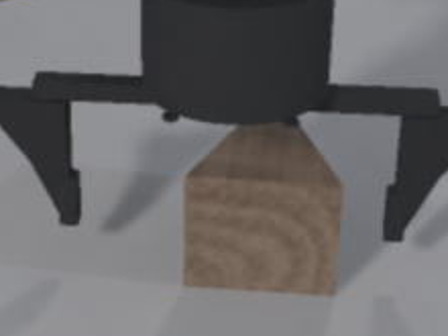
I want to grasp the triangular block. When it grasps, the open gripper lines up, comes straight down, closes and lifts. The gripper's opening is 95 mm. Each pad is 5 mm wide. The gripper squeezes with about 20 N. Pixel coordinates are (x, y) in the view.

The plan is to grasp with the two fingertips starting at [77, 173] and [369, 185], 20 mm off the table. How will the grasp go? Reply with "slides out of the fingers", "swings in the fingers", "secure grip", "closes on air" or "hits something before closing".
secure grip
